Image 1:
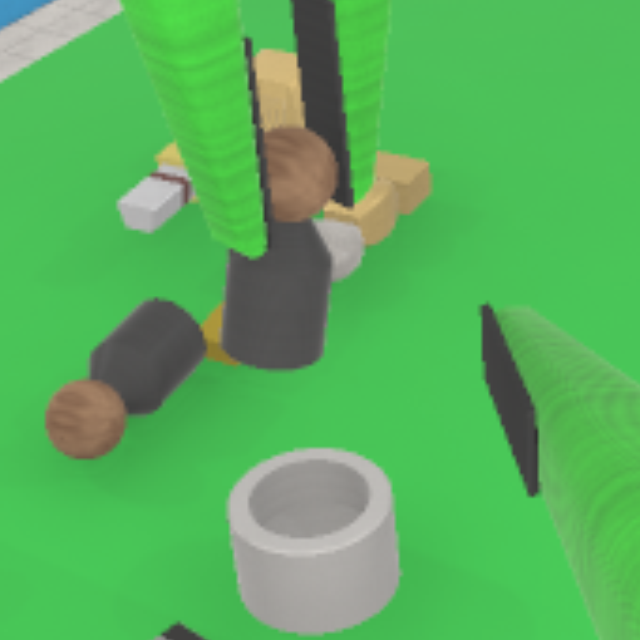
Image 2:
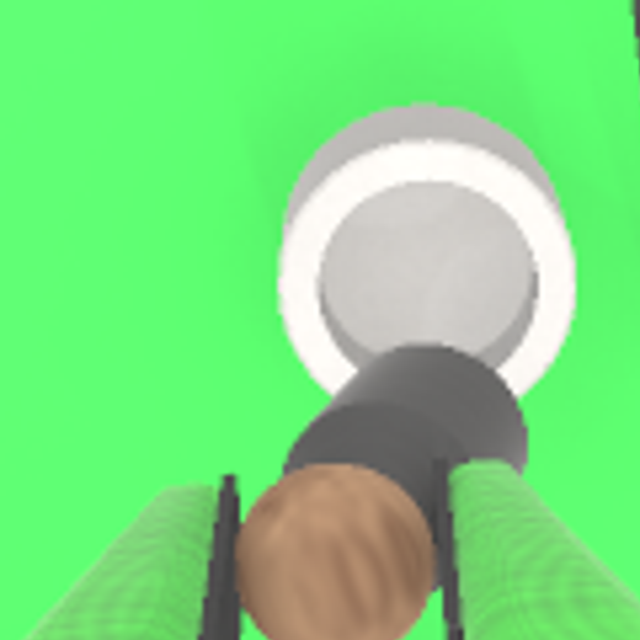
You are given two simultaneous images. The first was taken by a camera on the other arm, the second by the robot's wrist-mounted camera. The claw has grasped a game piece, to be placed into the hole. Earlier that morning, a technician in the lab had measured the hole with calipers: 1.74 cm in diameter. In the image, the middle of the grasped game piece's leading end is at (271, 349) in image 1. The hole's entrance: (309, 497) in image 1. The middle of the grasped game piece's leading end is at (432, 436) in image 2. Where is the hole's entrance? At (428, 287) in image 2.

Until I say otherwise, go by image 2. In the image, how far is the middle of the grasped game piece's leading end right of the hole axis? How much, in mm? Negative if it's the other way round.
-0.6
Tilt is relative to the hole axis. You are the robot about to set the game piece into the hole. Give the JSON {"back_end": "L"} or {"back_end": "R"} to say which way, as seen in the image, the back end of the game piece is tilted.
{"back_end": "L"}
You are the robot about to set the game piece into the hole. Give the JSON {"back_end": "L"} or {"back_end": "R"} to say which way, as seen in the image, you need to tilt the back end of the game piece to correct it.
{"back_end": "R"}
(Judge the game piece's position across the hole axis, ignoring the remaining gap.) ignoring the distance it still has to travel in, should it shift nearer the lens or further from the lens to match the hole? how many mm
nearer the lens, 5.0 mm
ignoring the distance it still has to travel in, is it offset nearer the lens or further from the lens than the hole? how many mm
further from the lens, 5.0 mm
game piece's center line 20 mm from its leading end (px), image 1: (285, 213)
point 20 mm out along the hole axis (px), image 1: (294, 383)
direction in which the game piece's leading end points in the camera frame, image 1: [-0.11, 0.92, 0.37]
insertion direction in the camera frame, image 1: [0.08, 0.84, 0.54]
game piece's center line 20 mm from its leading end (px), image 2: (358, 533)
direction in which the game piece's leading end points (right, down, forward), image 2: [0.19, -0.30, 0.94]
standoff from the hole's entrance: 23.0 mm
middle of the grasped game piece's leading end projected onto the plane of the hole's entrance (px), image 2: (425, 349)
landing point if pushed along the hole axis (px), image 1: (289, 481)
